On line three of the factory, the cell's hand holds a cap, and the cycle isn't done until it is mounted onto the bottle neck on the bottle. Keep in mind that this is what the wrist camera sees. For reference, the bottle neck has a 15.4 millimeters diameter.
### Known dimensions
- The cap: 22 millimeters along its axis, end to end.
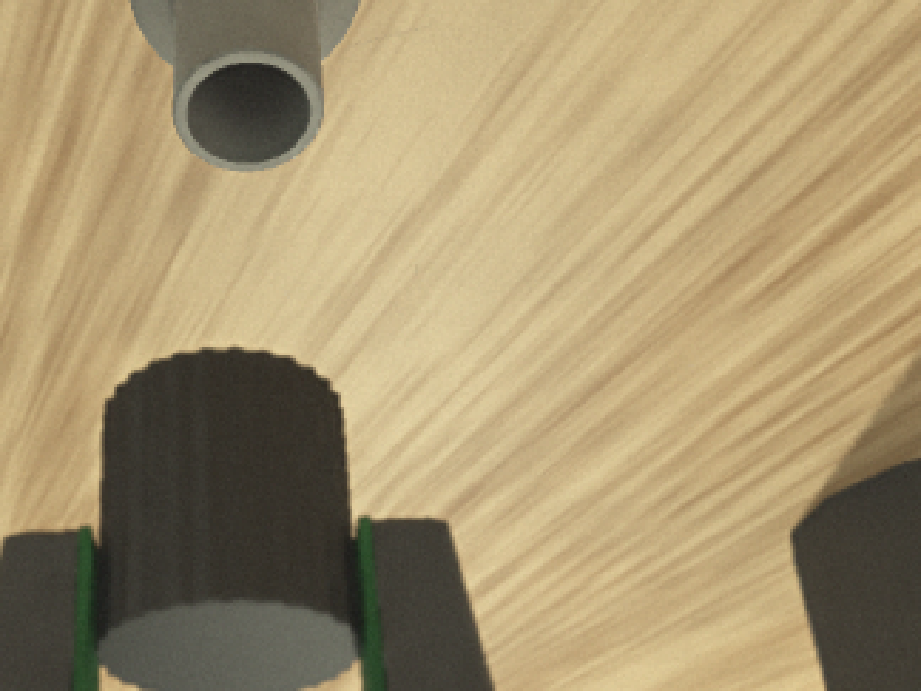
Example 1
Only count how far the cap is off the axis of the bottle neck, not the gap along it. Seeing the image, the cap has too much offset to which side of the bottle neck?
The left
